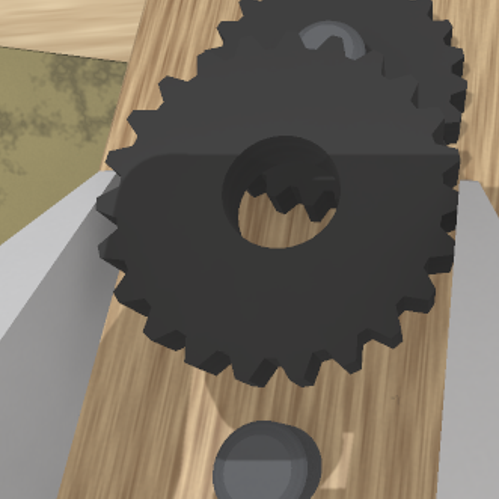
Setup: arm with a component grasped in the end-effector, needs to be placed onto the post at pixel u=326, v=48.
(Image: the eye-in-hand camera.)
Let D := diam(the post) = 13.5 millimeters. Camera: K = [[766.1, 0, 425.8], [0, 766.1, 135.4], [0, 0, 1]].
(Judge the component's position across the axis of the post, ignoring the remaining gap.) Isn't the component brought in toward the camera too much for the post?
Yes
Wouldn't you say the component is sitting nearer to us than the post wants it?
Yes
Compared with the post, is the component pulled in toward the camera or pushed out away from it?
Pulled in
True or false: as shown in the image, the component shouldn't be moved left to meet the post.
True
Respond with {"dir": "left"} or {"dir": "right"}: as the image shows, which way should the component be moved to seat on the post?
{"dir": "right"}
